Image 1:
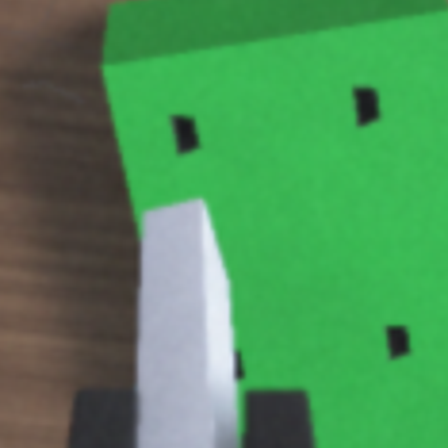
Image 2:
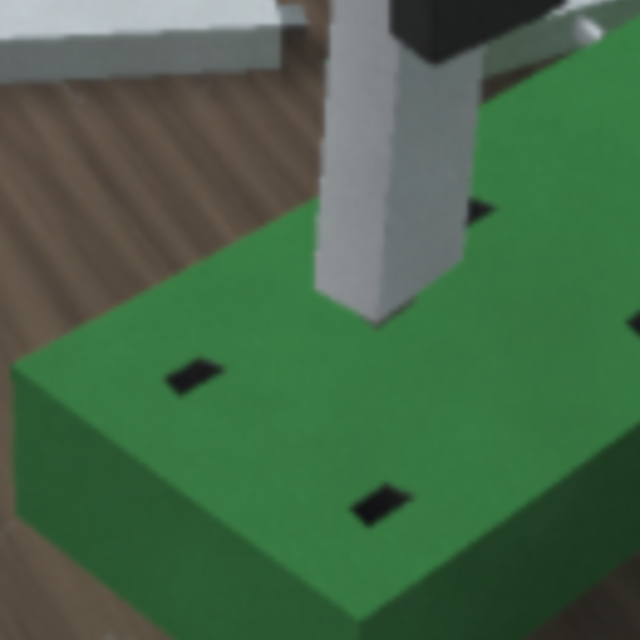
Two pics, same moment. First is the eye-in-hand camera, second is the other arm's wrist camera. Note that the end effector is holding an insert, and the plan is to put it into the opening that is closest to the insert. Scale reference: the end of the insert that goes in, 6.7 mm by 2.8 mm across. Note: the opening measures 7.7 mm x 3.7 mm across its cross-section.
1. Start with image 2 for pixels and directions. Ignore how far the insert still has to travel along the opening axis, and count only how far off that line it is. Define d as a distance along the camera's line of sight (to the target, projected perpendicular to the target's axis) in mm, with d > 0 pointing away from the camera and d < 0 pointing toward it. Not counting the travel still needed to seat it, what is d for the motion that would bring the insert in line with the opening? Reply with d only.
1.6
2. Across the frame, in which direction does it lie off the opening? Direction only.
left
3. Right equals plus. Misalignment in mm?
-1.4 mm
